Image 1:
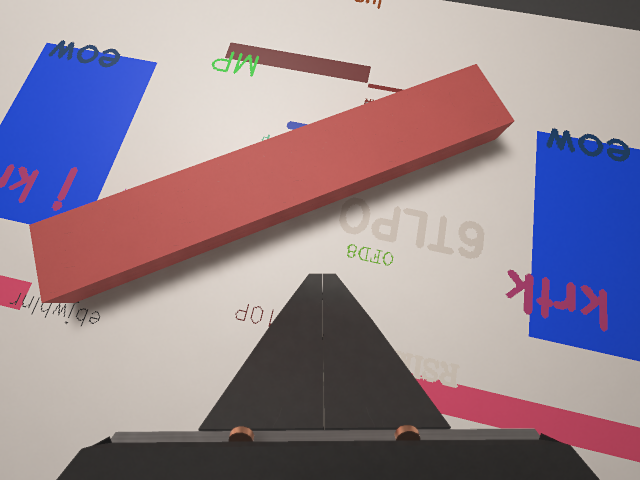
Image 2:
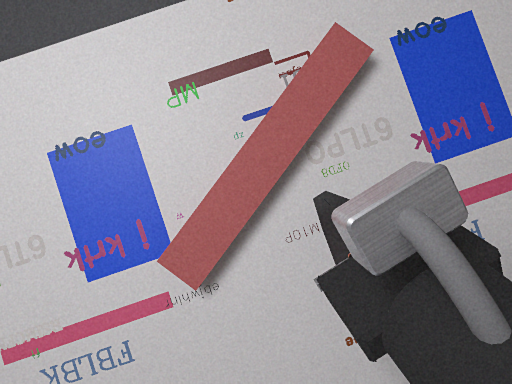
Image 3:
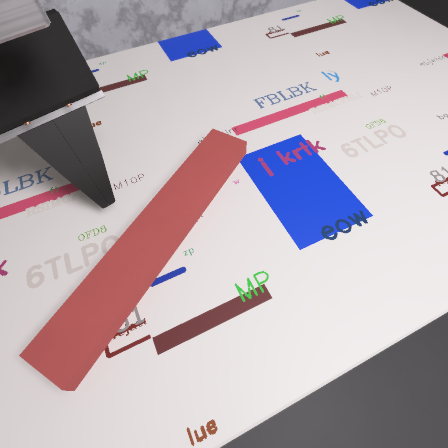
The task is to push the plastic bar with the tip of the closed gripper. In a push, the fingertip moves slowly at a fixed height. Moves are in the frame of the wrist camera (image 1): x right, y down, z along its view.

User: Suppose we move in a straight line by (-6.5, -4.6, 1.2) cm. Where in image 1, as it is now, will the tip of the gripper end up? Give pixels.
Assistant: (210, 197)

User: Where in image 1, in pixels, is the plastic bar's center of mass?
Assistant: (283, 178)

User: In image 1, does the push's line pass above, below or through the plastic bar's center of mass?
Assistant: Below it

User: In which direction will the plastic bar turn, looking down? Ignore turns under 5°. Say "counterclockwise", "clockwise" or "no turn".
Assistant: clockwise

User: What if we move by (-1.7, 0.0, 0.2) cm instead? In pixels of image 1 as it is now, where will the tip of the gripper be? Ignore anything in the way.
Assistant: (290, 278)

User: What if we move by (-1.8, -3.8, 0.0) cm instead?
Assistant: (289, 207)

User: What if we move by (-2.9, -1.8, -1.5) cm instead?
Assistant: (262, 244)

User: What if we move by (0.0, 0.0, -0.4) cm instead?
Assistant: (322, 279)

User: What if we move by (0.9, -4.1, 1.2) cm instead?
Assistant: (338, 205)

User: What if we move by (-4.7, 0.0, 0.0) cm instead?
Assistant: (233, 278)
